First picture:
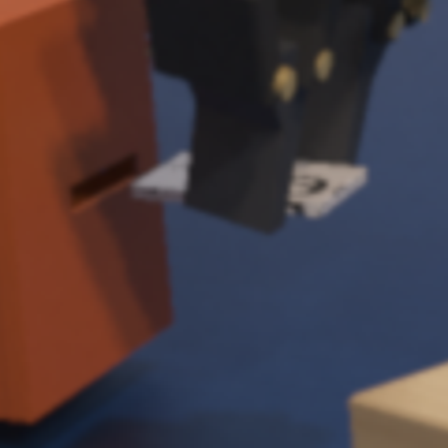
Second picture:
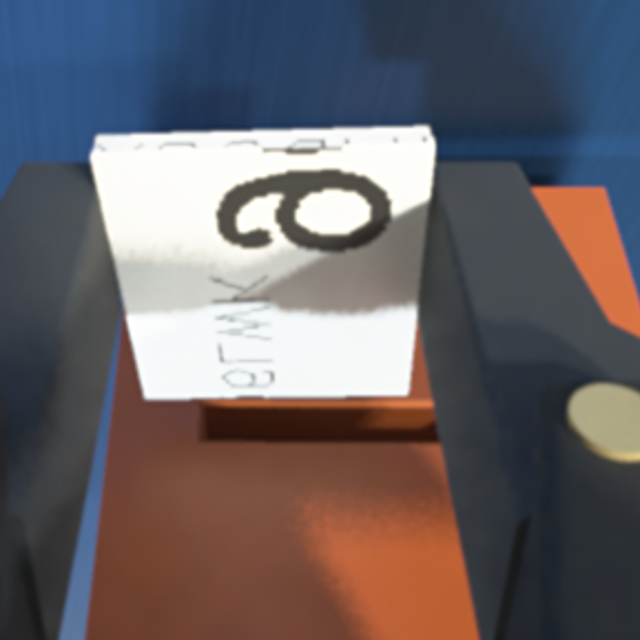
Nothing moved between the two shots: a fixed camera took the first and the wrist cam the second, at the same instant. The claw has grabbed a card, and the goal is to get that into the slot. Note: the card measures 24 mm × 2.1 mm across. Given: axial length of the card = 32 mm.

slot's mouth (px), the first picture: (105, 181)
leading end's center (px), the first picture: (158, 174)
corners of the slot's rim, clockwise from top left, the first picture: (70, 188), (136, 153), (138, 175), (72, 211)
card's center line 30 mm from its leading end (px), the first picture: (332, 190)
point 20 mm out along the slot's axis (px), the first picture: (216, 187)
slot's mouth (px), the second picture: (333, 421)
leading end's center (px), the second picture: (275, 387)
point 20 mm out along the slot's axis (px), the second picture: (345, 307)
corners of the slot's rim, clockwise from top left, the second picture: (203, 403), (463, 405), (468, 440), (202, 438)
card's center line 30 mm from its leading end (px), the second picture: (262, 159)
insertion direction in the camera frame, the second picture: [0.02, 0.69, 0.73]
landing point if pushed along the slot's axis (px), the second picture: (275, 424)
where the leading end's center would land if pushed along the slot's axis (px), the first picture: (119, 172)

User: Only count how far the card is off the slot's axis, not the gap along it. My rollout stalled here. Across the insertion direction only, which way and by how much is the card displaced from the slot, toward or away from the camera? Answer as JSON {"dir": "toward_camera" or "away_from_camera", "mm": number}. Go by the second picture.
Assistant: {"dir": "toward_camera", "mm": 0.8}

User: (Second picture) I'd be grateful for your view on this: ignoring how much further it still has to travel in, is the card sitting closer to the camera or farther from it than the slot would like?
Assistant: closer

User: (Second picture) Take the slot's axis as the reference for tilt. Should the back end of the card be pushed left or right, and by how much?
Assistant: Right, 2.4°

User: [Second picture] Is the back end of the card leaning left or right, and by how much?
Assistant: Left, 2.4°

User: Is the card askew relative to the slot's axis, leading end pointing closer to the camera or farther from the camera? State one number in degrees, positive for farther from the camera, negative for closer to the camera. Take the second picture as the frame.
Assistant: -2.9

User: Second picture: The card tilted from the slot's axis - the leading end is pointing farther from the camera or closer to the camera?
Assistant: closer
